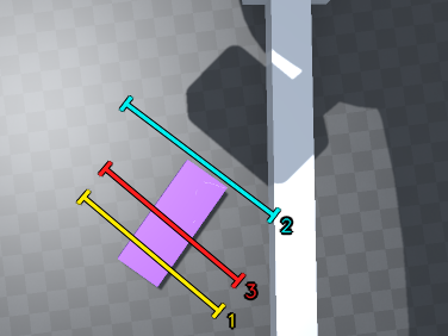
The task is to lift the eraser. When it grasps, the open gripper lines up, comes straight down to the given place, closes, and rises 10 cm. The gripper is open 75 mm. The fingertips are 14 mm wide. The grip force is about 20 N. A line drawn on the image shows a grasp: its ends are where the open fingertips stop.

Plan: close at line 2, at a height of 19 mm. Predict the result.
The fingers miss it, and close on air.
